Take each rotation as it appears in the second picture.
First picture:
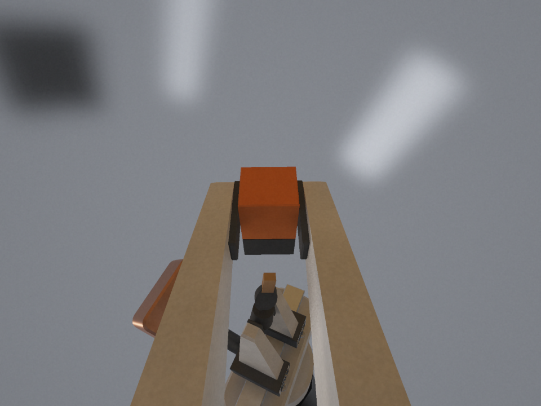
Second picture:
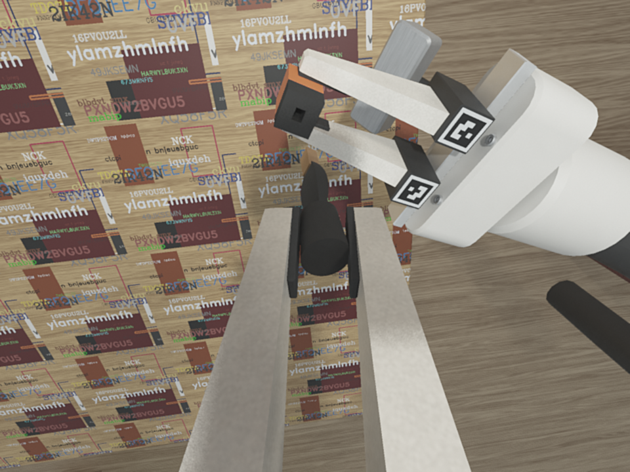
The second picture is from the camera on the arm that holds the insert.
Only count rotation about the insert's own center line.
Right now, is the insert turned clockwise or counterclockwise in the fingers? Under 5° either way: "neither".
clockwise
